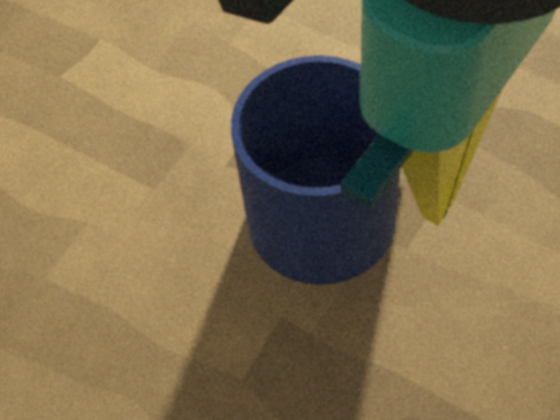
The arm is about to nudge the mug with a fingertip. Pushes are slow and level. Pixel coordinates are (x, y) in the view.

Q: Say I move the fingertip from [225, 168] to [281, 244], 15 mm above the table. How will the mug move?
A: It slides, and turns counterclockwise by about 35° (seen from above).
